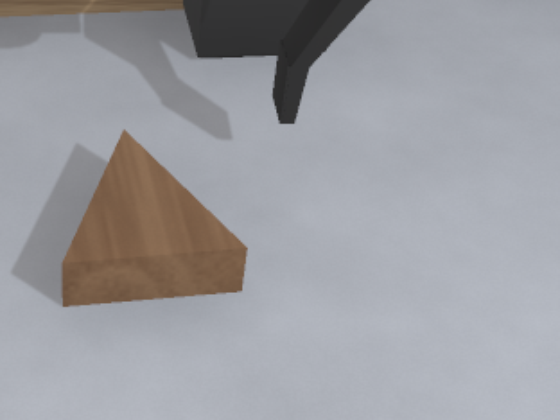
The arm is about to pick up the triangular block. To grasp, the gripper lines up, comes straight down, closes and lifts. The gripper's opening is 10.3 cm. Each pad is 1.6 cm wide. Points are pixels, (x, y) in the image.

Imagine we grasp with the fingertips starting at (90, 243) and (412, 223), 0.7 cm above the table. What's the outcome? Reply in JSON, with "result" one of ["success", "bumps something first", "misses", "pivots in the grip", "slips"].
{"result": "bumps something first"}
